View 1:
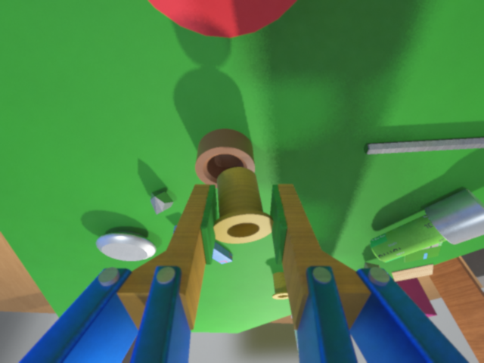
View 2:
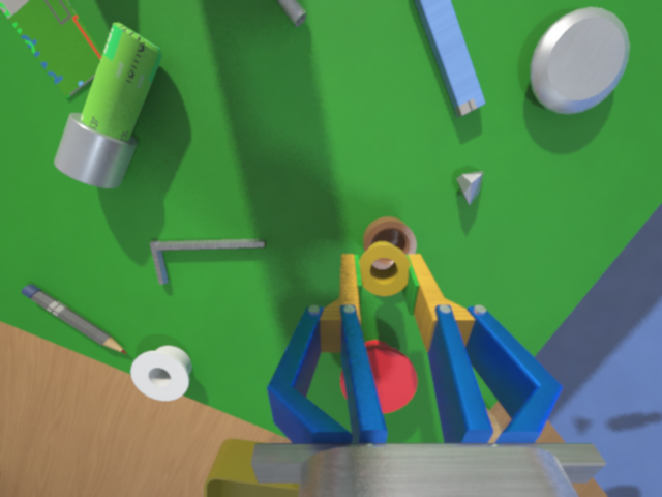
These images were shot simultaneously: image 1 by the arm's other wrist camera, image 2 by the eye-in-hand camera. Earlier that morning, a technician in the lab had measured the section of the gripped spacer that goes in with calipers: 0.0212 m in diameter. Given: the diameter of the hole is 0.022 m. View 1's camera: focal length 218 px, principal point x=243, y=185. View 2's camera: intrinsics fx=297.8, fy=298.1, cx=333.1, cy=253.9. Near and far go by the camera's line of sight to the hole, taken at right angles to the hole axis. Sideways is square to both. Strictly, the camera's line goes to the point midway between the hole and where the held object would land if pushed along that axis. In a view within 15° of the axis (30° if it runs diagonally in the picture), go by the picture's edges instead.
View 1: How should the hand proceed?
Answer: Swing the gripped spacer's tail end 5° left and 3° closer to the camera, pivoting on its leading end. Shift the gripped spacer 6.4 mm left and 4.4 mm farther from the camera. Then guide it straight in.
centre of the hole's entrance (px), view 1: x=225, y=170
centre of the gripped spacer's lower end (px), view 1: x=236, y=180
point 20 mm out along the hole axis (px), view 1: x=224, y=197
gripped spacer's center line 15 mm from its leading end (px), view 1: x=239, y=204
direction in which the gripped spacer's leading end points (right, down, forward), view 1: [-0.12, -0.79, 0.60]
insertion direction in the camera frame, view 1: [-0.04, -0.76, 0.65]
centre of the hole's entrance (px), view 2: x=390, y=246
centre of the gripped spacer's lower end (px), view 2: x=382, y=257
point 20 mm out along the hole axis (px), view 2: x=394, y=255
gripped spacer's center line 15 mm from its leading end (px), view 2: x=382, y=264
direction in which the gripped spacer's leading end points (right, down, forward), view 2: [0.12, -0.23, 0.97]
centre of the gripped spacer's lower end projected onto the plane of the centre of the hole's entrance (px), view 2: x=379, y=252
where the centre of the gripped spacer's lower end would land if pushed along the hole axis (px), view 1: x=236, y=164
